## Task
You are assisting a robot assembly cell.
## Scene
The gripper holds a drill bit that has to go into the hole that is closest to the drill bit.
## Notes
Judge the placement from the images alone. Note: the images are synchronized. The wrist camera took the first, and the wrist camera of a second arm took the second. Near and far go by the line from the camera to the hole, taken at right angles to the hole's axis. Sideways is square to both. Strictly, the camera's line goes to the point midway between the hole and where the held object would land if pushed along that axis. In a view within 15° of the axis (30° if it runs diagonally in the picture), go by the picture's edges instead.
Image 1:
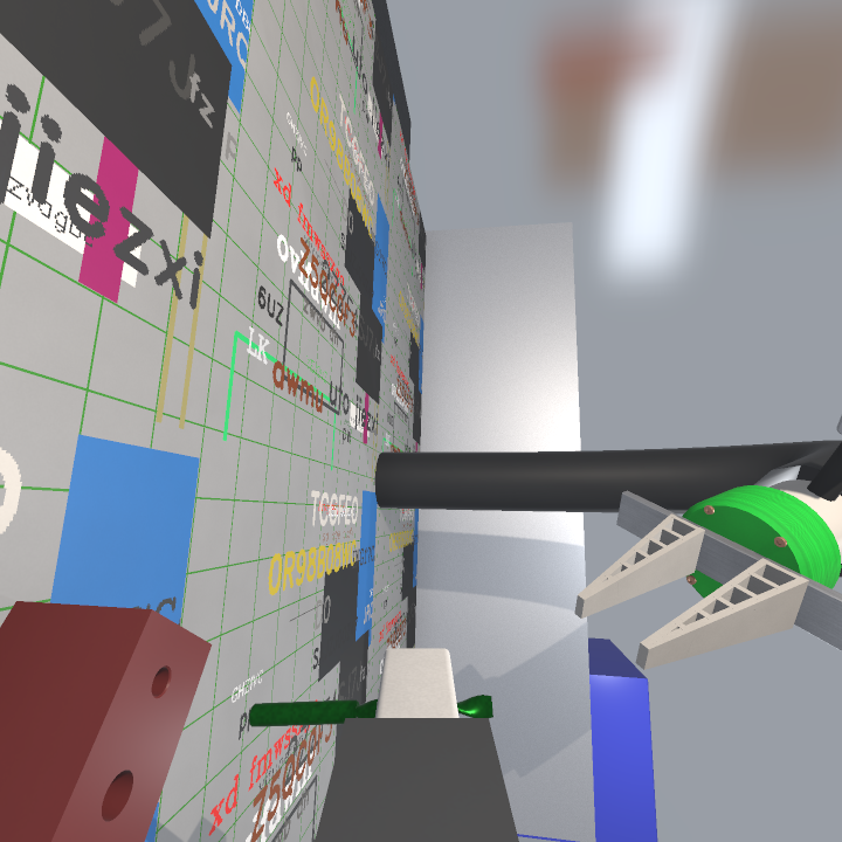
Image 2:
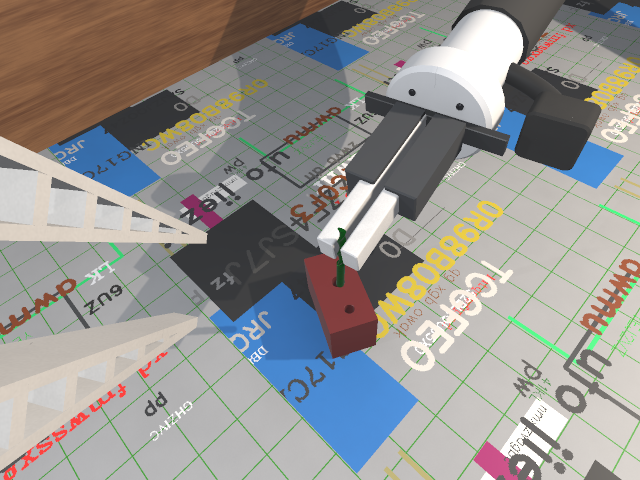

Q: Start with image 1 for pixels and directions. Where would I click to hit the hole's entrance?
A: (161, 681)
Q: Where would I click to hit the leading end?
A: (252, 715)
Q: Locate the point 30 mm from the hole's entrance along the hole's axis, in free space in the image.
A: (261, 690)
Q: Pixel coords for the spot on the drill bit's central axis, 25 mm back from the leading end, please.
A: (341, 711)
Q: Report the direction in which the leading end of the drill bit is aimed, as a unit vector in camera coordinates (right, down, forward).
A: [-0.99, 0.09, 0.09]
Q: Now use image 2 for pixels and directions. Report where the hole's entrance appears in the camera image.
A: (349, 308)
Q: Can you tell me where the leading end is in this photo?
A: (340, 284)
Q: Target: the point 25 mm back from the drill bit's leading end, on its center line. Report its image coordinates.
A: (340, 266)
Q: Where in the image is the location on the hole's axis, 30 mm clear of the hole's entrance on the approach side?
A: (348, 286)
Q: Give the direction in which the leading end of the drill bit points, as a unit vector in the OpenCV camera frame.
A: [0.03, 0.54, 0.84]
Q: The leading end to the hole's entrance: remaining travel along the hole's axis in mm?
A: 27.3 mm
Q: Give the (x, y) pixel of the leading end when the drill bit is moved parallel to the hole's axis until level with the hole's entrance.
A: (341, 304)
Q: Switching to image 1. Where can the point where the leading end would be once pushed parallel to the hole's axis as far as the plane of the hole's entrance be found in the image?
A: (161, 706)
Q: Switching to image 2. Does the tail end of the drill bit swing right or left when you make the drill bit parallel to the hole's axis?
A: Left
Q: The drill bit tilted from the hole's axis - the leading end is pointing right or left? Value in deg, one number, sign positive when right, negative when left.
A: -2
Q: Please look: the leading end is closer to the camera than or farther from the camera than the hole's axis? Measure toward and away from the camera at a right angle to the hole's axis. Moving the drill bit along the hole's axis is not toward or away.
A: Farther
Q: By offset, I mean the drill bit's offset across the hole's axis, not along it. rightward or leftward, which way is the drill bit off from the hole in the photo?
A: leftward
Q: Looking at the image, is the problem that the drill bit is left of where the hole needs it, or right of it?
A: It's left of it.
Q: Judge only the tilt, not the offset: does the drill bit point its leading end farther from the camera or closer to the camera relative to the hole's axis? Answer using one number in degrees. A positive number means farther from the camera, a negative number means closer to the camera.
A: 6
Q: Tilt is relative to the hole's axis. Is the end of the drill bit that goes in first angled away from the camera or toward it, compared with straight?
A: away
